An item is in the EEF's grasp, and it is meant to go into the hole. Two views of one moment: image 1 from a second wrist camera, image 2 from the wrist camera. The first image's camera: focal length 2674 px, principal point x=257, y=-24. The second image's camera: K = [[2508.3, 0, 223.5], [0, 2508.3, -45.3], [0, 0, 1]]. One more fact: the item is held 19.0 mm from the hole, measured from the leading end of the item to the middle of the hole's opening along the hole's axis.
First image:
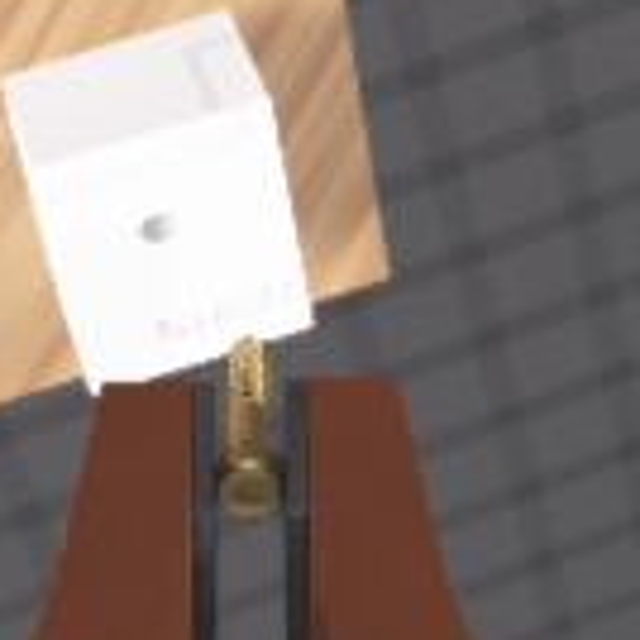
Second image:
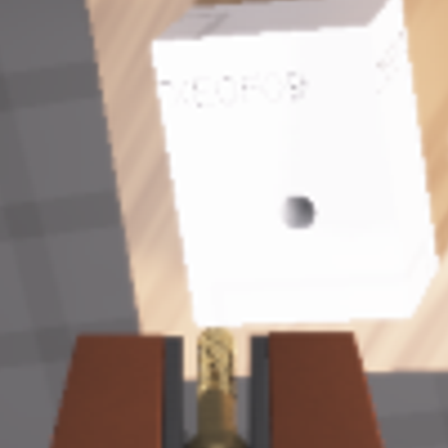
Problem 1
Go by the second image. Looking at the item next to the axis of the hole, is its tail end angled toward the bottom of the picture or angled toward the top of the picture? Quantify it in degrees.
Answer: down, 11.1 degrees
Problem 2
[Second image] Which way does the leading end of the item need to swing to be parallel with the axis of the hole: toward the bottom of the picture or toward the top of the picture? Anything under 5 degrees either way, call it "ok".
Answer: down
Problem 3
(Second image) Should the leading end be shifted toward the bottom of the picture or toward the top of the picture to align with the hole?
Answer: up
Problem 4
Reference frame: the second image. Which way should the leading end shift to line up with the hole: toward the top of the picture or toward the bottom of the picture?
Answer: up
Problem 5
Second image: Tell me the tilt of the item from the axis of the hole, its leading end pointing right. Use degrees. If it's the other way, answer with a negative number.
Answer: -15.7
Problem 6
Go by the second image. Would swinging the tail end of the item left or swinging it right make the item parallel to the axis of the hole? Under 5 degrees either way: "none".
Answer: left
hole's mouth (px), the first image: x=159, y=228
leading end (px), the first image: x=249, y=351
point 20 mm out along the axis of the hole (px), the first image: x=229, y=404
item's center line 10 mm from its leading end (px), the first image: x=249, y=431
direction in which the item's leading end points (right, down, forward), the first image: [-0.01, -0.43, 0.90]
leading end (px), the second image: x=215, y=341
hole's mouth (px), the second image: x=297, y=212
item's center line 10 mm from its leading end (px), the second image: x=216, y=417
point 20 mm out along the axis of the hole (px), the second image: x=234, y=299
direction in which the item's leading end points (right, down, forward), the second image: [-0.01, -0.43, 0.90]
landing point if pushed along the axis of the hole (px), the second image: x=277, y=255
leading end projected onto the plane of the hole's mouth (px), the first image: x=180, y=185
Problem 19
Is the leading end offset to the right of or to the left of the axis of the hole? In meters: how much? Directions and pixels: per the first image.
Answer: right, 0.003 m
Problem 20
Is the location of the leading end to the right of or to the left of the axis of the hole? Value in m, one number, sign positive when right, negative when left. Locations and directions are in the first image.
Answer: 0.003
